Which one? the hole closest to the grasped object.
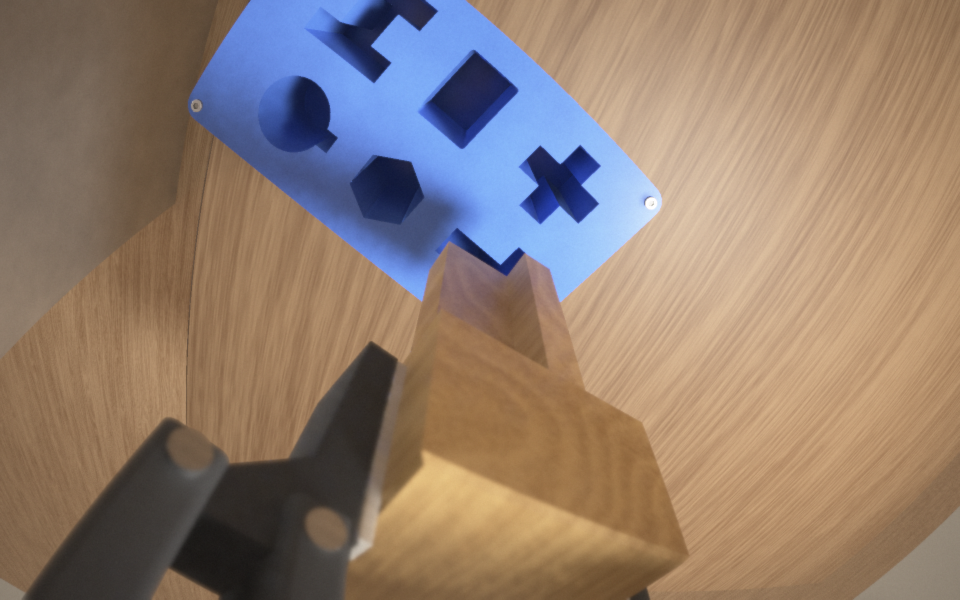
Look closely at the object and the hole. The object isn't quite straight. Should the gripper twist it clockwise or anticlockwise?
clockwise
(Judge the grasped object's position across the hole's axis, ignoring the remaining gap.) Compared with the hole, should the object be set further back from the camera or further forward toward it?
Further back
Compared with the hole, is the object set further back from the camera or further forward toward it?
Further forward
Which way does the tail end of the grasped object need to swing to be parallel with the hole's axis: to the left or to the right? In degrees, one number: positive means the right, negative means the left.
0
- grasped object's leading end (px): [480, 281]
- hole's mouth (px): [478, 266]
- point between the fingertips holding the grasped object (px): [482, 462]
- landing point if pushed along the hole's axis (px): [481, 249]
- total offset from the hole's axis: 7 mm
